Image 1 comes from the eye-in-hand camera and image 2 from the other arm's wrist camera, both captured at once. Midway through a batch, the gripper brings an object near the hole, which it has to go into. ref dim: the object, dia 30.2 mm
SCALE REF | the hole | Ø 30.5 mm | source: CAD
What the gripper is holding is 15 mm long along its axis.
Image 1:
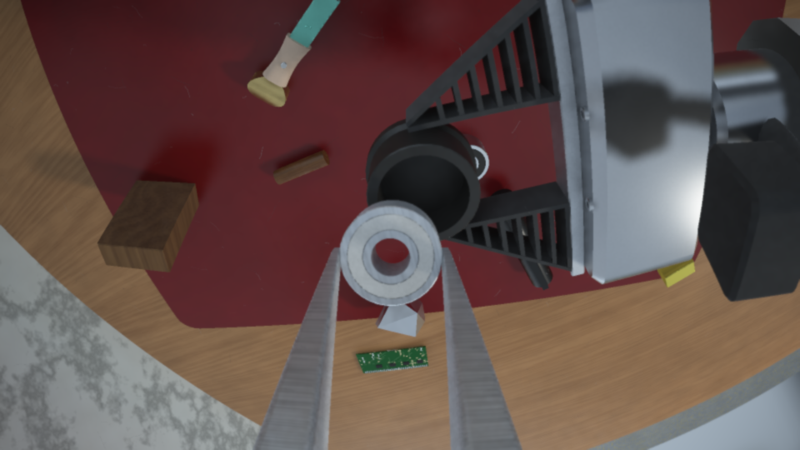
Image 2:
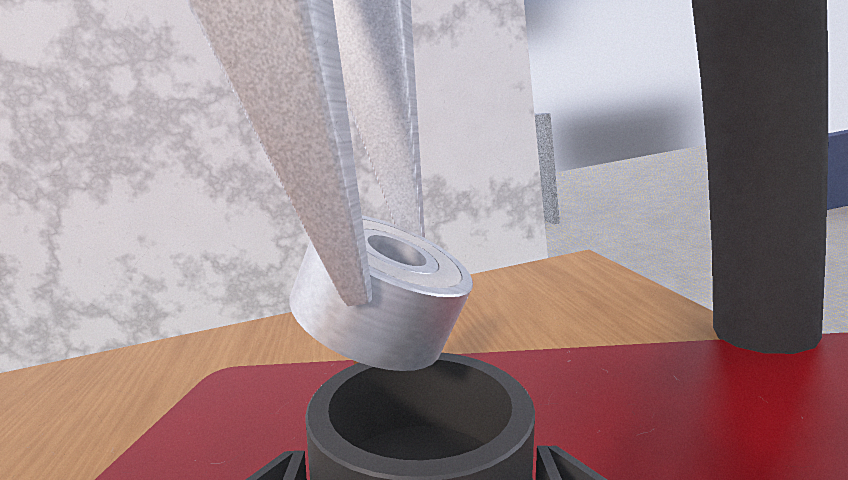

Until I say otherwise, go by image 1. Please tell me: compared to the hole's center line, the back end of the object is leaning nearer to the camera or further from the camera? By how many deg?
nearer, 24°
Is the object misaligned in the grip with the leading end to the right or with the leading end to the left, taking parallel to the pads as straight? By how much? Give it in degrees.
right, 2°
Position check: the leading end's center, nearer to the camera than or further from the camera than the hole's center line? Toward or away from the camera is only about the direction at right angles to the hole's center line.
further
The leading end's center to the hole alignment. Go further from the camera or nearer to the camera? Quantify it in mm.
nearer, 12.4 mm
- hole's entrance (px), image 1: (423, 197)
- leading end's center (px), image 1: (392, 246)
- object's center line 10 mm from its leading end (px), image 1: (391, 253)
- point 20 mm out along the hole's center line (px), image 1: (427, 232)
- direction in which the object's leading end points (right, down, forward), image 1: [0.03, -0.17, 0.99]
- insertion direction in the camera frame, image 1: [0.00, -0.55, 0.83]
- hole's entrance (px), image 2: (420, 400)
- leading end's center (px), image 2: (368, 319)
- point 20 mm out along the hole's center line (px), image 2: (418, 287)
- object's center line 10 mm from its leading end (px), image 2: (387, 273)
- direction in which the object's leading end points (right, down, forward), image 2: [-0.39, 0.88, 0.28]
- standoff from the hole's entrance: 9.4 mm
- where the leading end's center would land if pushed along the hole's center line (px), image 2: (369, 364)
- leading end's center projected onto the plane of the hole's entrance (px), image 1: (393, 230)
